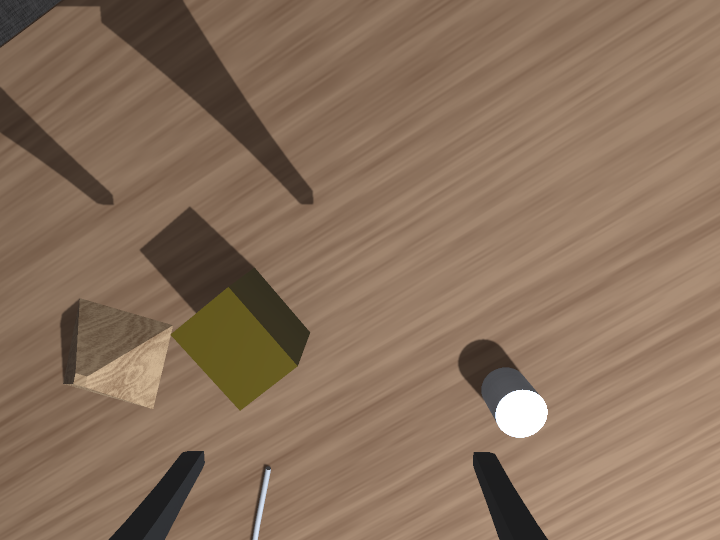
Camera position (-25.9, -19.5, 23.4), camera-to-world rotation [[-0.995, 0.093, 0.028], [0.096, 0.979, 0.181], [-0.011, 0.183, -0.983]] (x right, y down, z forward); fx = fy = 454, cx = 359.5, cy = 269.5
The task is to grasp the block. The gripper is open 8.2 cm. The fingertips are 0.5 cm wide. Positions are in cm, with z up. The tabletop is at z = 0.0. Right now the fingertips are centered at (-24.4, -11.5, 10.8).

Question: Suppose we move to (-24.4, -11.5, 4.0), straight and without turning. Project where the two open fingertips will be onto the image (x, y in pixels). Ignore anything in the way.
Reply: (256, 368) and (437, 369)

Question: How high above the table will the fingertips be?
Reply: 4.0 cm

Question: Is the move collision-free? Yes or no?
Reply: No
